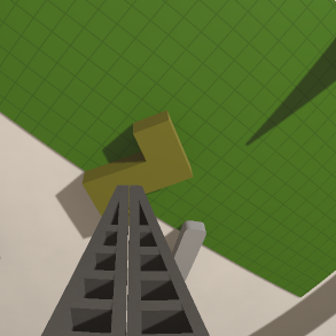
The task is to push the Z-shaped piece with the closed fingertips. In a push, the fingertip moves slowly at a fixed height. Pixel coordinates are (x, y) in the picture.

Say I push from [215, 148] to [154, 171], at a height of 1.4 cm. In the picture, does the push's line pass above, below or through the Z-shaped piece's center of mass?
Through it

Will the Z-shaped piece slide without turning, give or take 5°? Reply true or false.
true
